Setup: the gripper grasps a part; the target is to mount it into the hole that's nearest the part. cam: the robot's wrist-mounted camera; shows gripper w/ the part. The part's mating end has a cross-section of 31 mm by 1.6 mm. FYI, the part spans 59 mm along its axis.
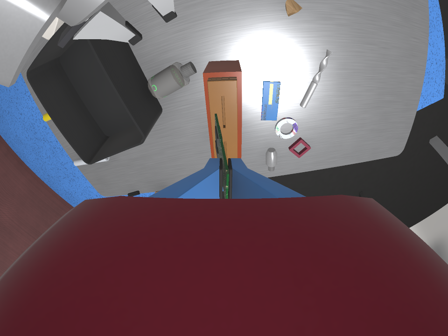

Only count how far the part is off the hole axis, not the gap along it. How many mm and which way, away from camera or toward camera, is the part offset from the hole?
5.4 mm away from the camera.
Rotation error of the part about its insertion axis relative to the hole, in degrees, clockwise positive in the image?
+3
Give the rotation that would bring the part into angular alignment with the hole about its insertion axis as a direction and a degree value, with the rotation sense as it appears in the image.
anticlockwise 3 deg
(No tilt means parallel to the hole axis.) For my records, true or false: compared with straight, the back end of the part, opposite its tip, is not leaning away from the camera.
False
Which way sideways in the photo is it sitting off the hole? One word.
left
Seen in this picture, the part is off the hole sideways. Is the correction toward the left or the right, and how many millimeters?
Toward the right, 5.1 mm
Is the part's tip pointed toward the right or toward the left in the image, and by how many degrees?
Toward the left, 10°
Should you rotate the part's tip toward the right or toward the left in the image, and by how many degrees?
Toward the right, 10°
